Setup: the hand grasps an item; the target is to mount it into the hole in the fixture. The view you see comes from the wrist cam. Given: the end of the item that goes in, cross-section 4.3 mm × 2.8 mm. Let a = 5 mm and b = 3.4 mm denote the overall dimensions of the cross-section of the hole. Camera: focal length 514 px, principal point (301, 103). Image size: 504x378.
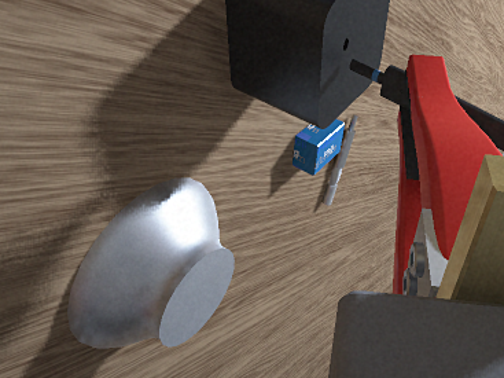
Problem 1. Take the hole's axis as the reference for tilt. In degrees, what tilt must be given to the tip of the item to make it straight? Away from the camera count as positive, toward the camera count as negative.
-8.5°

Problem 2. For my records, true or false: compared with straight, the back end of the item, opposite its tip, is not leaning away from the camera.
True

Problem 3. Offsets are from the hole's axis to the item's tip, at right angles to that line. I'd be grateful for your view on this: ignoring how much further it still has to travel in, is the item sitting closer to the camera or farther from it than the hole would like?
farther

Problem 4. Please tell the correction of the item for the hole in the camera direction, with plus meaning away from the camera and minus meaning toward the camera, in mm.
-4.7 mm

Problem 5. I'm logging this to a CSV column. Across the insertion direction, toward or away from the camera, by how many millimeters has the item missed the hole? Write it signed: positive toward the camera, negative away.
-4.7

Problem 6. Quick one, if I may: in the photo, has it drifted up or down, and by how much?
Down, 5.7 mm

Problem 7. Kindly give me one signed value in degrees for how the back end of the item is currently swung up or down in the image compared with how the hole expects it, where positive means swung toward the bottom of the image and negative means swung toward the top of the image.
+3.4°

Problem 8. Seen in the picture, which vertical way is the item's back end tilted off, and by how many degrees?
Down, 3.4°

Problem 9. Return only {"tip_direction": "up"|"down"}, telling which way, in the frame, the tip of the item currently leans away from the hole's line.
{"tip_direction": "up"}
